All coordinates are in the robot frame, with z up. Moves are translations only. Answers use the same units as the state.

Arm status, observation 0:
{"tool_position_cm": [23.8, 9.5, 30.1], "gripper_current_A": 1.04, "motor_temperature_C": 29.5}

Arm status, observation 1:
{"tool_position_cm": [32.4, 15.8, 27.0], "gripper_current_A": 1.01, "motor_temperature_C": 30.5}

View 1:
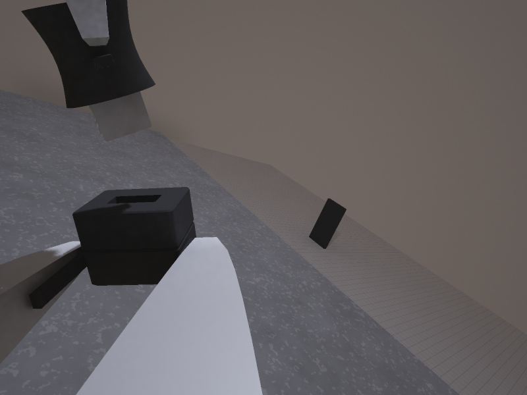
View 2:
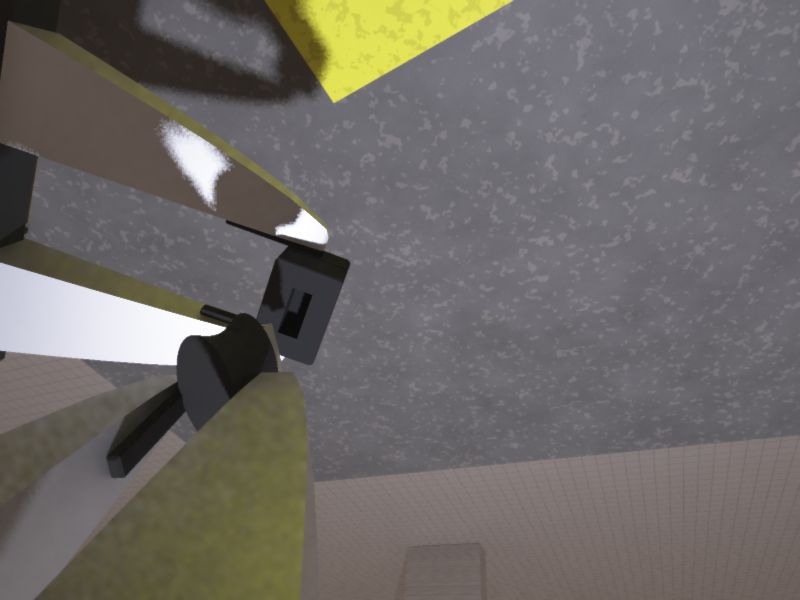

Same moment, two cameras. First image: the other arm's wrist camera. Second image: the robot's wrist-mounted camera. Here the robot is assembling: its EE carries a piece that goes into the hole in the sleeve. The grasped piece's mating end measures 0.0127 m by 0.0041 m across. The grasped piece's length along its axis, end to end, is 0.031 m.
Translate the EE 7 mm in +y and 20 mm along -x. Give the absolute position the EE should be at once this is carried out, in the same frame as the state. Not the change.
[30.4, 16.5, 27.0]
